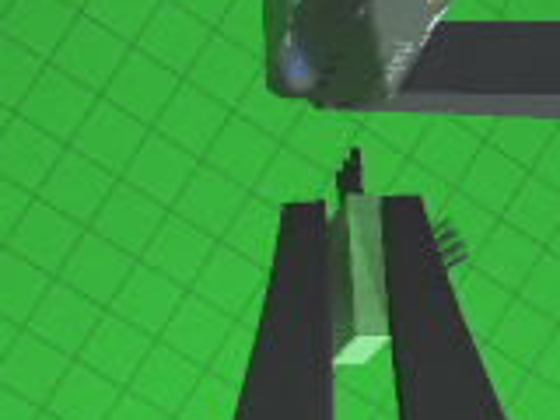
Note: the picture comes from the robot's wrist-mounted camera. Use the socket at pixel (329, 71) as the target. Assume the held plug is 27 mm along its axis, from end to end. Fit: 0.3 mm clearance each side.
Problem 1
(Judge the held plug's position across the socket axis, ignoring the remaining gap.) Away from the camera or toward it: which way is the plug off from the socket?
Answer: away
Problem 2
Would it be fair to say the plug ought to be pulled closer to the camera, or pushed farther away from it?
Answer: pulled
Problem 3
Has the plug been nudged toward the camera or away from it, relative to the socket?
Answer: Away from it
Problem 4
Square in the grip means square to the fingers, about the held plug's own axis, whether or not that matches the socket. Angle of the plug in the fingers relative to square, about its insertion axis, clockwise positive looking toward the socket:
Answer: +17.9°
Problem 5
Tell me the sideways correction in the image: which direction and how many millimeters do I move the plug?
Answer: Left, 2 mm
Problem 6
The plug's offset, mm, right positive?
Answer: 2 mm
